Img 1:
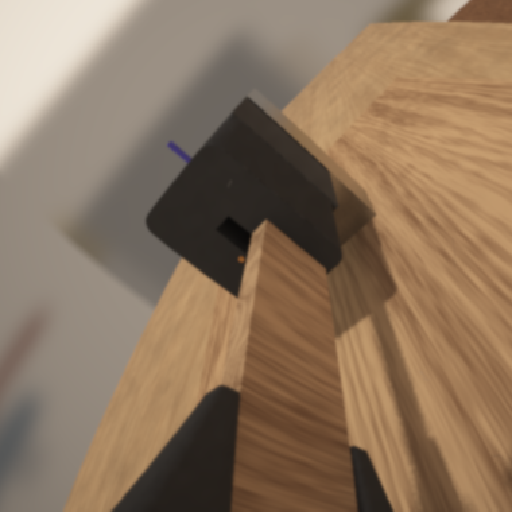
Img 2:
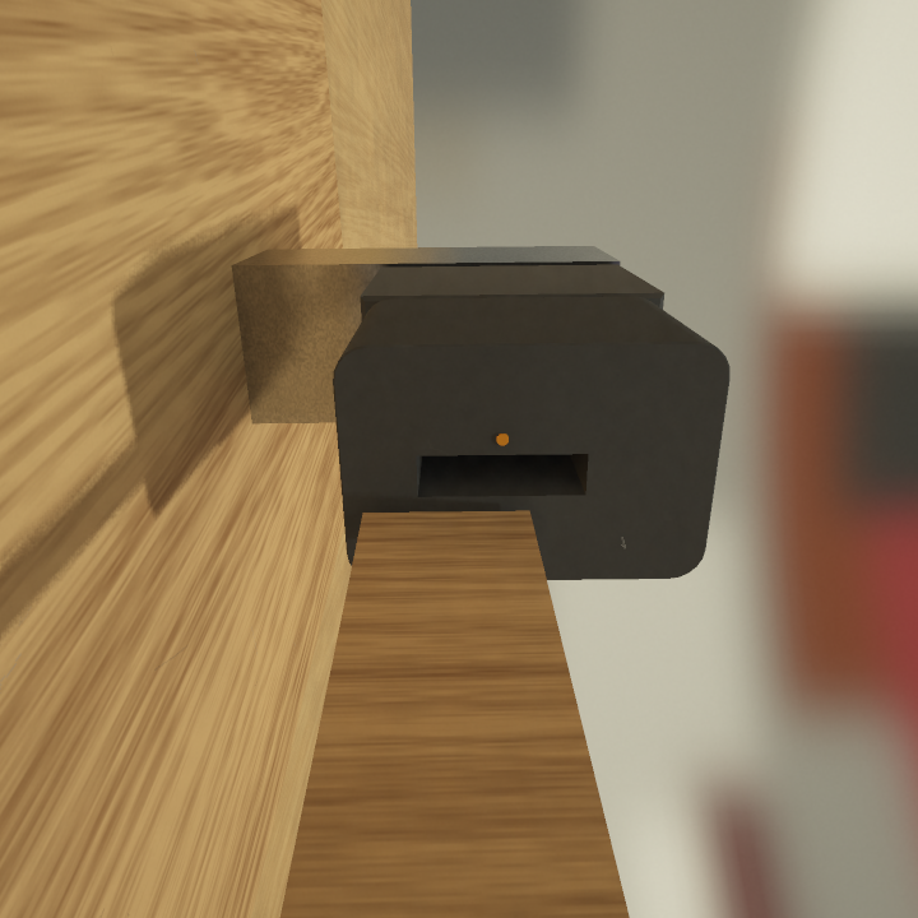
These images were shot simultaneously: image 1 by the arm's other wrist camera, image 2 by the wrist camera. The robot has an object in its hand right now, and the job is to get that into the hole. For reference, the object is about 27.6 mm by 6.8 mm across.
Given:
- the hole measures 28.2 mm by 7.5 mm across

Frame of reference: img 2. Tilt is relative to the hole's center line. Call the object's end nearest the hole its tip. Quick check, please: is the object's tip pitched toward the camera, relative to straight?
Yes
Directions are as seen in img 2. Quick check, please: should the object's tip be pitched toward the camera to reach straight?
No
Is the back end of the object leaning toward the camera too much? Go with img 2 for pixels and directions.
No
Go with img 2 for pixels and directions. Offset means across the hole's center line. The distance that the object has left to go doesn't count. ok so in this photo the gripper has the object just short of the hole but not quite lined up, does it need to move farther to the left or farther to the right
farther to the right
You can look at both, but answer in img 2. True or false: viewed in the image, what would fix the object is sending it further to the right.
True
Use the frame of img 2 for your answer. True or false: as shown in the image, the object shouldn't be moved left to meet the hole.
True
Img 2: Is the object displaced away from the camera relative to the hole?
Yes
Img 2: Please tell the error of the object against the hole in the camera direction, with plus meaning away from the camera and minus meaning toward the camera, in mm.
+8.3 mm
